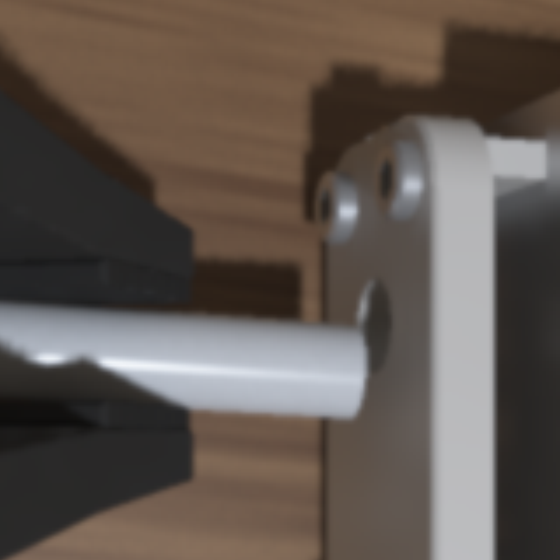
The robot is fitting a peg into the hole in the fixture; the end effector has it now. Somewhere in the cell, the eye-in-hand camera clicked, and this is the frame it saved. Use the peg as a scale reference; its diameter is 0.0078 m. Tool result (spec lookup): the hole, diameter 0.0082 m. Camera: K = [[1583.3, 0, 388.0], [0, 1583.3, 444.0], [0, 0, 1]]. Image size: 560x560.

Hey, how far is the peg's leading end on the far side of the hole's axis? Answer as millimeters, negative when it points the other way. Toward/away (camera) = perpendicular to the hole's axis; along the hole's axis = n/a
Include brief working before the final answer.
Tip at (353, 371), hole at (374, 325)
Gap along the axis ≈ 2.6 mm
Pushed straight in, it lands at (382, 372)
Its miss has a component of 8.6 px nearer to the camera
Scale that way ≈ 4.07 px/mm
Offset = 8.6 / 4.07 = 2.1 mm
Answer: -2.1

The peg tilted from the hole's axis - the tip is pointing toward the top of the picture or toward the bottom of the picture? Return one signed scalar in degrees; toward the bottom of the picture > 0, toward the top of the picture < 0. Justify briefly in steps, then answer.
Tip at (353, 371)
20 mm back along its center line: (112, 355)
If it were straight, that would be at (115, 367)
The difference has a component of 11.5 px toward the top of the picture
At about 12.54 px/mm, that's 11.5 / 12.54 = 0.9 mm
Its tail end leans asin(0.9 / 20) = 3° that way, so its tip points toward the bottom of the picture
Answer: 3

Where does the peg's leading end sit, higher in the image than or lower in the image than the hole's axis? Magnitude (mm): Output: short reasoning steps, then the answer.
Tip at (353, 371), hole at (374, 325)
Gap along the axis ≈ 2.6 mm
Pushed straight in, it lands at (382, 372)
Its miss has a component of 46.3 px toward the bottom of the picture
Scale that way ≈ 11.8 px/mm
Offset = 46.3 / 11.8 = 3.9 mm
Answer: Lower, 3.9 mm

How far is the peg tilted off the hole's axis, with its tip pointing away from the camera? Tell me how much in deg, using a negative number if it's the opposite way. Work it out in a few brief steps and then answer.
If it were straight, the peg would be seen about 71° from end-on
It's seen about 75° from end-on
Its tail end leans 75 - 71 = 4° further from the camera, so its tip points nearer to the camera
Answer: -4

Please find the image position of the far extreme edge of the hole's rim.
(358, 326)

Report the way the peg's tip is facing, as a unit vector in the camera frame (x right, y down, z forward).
[0.96, 0.05, 0.28]

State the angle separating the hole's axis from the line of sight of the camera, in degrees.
70°
